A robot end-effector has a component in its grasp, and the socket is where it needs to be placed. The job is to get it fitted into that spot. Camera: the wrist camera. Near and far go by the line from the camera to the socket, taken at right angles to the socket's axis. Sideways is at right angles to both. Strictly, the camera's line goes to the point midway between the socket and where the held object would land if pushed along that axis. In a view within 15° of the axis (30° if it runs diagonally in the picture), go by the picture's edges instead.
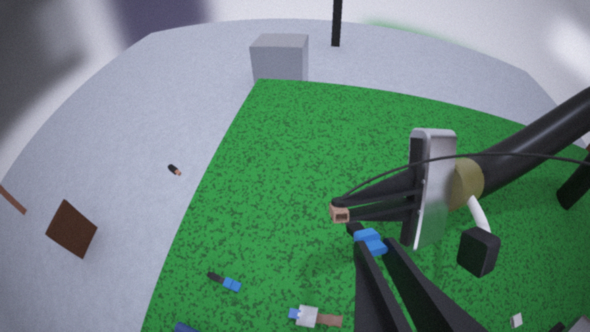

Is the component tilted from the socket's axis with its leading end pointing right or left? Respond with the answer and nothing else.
left
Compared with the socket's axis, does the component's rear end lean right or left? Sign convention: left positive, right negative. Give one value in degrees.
-6
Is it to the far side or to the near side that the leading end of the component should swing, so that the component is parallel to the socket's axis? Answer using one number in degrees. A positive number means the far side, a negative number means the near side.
-4
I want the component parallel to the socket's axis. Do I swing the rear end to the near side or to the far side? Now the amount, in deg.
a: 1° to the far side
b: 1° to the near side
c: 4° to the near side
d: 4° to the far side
d
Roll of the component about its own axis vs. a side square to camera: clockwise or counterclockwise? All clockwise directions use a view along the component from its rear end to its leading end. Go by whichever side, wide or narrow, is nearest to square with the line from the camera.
clockwise
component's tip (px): (350, 224)
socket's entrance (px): (341, 217)
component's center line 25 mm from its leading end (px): (362, 236)
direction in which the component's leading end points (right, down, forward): [-0.08, -0.08, 0.99]
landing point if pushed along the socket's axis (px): (346, 217)
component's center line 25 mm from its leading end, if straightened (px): (359, 240)
